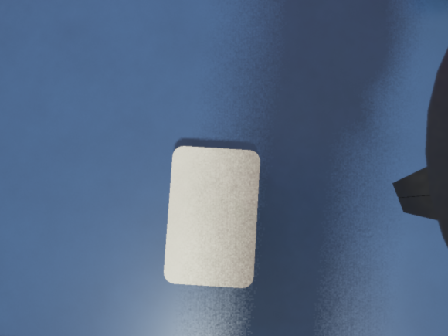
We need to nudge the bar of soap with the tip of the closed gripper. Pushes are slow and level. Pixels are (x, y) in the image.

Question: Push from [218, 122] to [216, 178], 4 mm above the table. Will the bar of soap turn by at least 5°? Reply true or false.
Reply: false
